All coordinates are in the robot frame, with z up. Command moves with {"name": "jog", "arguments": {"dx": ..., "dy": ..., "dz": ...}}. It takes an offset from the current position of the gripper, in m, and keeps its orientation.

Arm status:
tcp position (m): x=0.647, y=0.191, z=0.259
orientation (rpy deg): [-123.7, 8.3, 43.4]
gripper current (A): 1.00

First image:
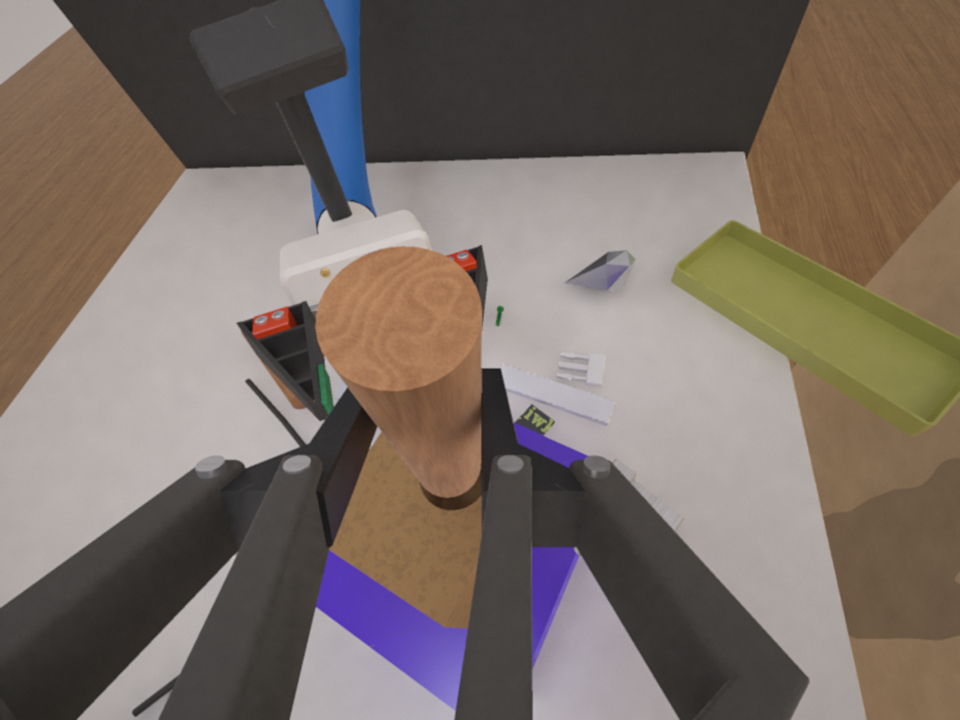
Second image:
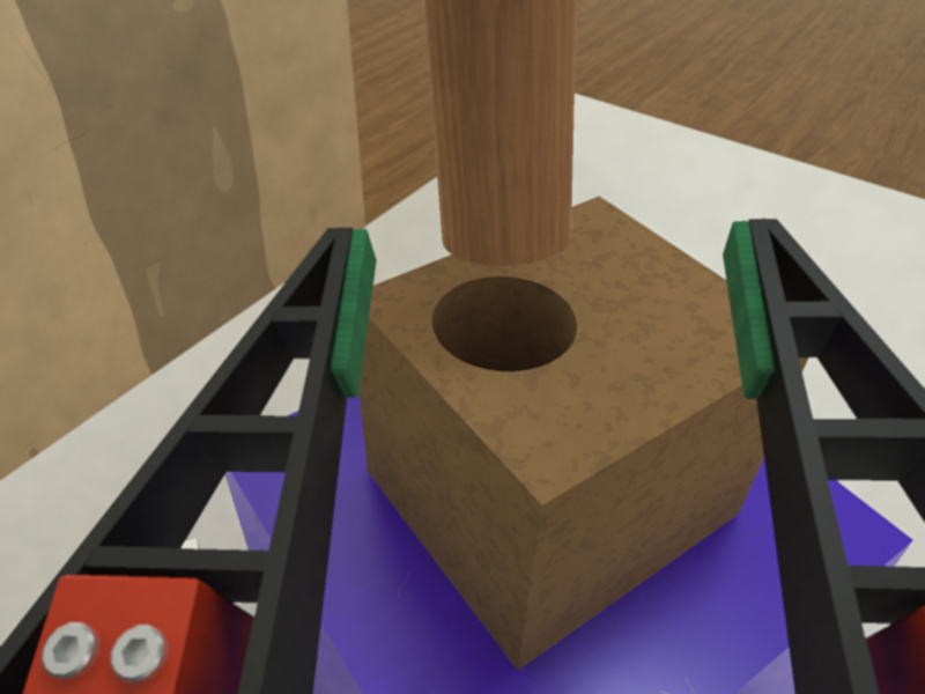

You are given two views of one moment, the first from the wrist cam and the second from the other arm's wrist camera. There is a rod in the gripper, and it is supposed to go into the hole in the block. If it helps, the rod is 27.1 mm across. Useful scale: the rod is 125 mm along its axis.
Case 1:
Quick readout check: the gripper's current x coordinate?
0.647
